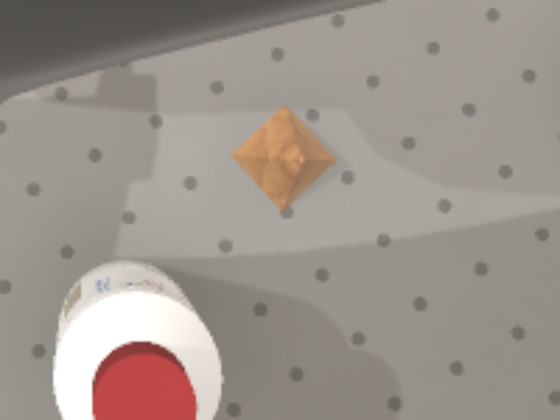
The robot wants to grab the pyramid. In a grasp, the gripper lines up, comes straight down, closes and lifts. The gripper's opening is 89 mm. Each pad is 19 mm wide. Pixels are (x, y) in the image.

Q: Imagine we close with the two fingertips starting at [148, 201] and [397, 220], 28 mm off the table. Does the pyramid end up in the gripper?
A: No
